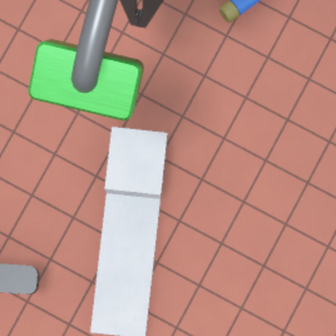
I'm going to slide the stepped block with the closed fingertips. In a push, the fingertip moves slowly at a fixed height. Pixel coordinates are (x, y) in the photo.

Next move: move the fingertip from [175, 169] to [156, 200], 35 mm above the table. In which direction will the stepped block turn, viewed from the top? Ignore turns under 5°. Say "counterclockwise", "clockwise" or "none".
none
